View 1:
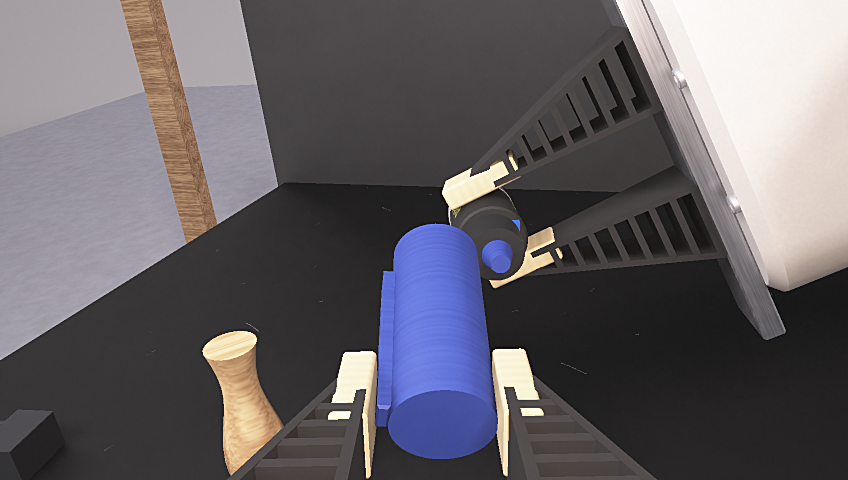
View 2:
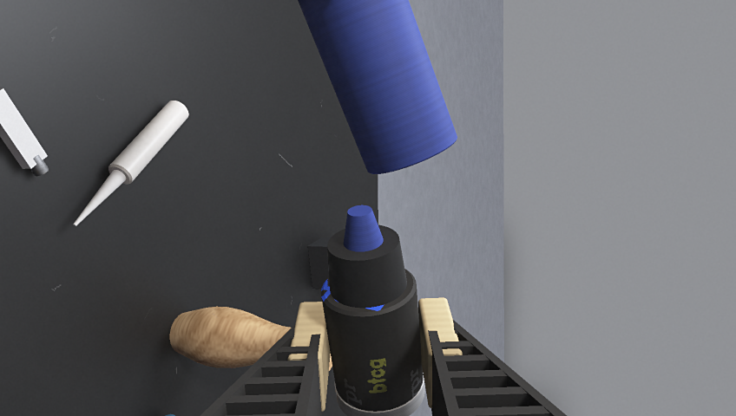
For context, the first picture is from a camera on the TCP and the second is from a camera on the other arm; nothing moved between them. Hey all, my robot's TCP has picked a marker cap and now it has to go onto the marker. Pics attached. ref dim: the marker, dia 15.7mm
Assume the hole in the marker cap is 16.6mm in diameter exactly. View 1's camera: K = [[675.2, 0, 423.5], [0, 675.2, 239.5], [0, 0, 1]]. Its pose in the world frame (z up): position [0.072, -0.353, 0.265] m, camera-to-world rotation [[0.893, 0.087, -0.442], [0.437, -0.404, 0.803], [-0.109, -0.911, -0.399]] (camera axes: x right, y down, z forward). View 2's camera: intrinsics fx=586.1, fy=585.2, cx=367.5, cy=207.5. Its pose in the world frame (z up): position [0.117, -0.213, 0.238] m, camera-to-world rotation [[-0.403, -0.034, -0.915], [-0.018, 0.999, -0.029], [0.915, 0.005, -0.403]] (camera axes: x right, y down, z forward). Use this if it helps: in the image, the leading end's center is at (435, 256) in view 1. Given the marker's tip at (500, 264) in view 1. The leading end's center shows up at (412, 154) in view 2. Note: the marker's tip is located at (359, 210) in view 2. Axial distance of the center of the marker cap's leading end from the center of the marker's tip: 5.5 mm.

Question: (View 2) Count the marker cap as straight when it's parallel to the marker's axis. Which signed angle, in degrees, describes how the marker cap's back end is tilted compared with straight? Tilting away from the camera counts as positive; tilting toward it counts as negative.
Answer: +10°
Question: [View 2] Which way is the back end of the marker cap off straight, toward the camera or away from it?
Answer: Away from the camera, by 10°.
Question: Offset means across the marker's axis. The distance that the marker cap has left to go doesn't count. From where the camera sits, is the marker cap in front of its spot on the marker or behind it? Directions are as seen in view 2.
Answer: behind
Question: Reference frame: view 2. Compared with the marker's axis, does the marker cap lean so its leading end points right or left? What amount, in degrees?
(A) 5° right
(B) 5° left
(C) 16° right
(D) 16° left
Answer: C
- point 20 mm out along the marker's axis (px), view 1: (513, 297)
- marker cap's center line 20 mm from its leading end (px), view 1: (438, 316)
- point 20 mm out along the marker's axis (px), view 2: (347, 108)
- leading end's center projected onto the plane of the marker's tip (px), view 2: (413, 179)
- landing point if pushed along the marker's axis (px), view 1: (434, 248)
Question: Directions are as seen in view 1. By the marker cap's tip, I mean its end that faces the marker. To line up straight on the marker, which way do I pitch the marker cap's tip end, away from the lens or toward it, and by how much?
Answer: Away from the lens, 18°
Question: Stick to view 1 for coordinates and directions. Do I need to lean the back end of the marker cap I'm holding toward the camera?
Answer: Yes.
